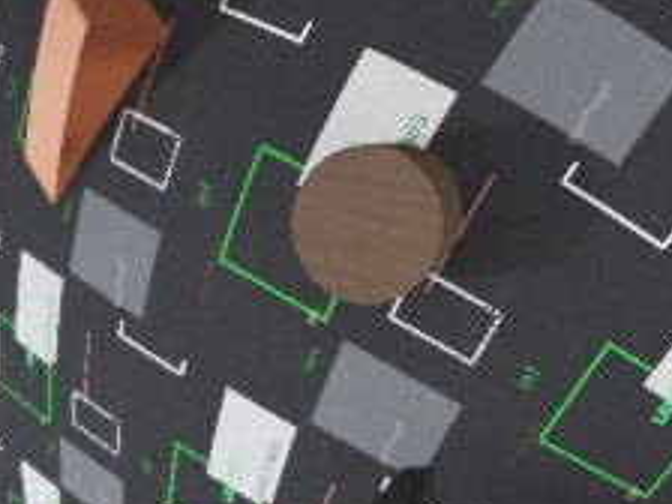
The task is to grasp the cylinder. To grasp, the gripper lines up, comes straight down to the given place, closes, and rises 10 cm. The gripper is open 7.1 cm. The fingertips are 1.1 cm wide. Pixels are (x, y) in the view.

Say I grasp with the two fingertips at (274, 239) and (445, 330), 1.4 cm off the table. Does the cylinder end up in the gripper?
No.
